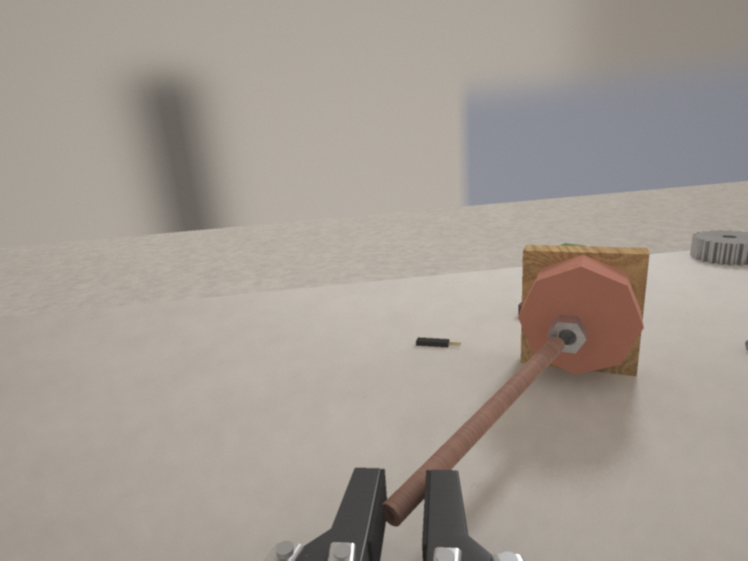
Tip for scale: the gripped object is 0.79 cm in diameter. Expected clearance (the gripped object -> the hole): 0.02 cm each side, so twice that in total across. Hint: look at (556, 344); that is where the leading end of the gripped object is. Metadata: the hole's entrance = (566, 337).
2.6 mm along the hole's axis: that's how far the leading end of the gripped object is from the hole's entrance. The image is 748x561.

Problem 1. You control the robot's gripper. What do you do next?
Tilt the gripped object's back end 16 degrees to the right and 4 degrees nearer to the camera, pivoting on its leading end. Move the gripped object 3.9 mm to the right and 3.2 mm nearer to the camera. Then guide it straight in.
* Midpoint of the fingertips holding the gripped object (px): (406, 490)
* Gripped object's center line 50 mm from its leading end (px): (511, 390)
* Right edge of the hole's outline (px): (575, 339)
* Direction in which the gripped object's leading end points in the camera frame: [0.64, -0.32, 0.70]
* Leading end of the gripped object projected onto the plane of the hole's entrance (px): (557, 342)
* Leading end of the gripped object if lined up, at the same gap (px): (566, 340)
